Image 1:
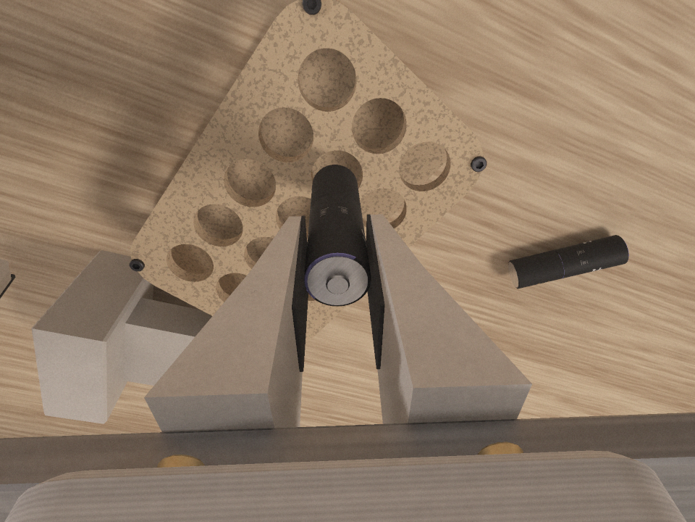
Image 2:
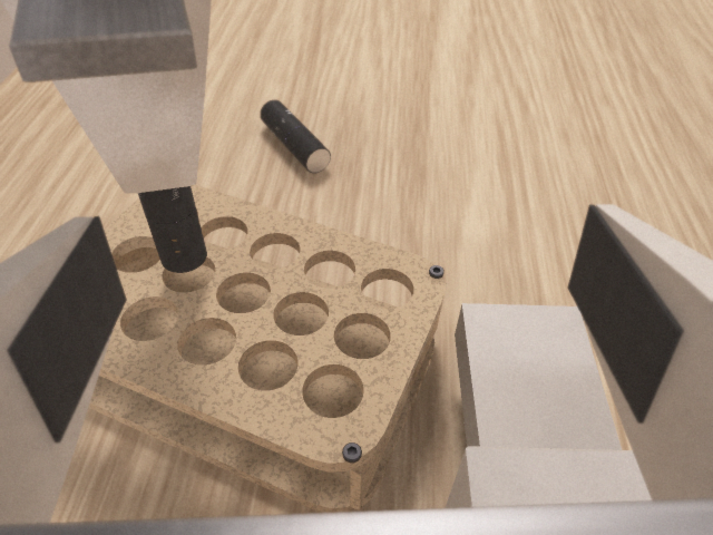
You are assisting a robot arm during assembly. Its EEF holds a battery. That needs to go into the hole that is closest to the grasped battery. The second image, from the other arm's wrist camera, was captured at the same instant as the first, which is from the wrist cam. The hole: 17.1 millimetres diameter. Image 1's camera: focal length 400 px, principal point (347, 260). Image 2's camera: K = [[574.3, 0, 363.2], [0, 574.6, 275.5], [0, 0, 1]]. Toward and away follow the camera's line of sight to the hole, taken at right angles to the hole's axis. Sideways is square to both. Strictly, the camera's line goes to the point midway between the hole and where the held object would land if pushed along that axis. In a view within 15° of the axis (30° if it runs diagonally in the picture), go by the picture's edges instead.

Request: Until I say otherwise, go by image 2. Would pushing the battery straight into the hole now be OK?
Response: Yes. It's lined up and straight, so guide it straight in.

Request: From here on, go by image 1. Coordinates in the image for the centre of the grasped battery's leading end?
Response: (334, 185)

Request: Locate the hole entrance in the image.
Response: (337, 175)

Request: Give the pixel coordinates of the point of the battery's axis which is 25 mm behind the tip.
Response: (336, 224)

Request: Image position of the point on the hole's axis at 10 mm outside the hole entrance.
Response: (337, 188)

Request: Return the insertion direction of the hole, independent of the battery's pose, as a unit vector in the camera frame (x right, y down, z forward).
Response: [-0.04, -0.56, 0.83]

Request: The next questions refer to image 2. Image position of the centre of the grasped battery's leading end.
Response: (184, 257)

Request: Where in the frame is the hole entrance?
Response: (188, 272)

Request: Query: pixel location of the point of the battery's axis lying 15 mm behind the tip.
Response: (174, 222)

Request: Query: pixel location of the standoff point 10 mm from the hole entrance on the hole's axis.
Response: (182, 251)

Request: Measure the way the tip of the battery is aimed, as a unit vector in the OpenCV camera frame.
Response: [-0.03, 0.67, 0.74]

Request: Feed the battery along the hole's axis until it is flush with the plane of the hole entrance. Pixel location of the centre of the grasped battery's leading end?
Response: (189, 274)

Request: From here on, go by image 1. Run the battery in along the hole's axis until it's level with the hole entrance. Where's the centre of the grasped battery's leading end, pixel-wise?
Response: (334, 176)

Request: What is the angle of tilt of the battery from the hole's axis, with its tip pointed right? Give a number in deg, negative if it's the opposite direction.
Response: 0
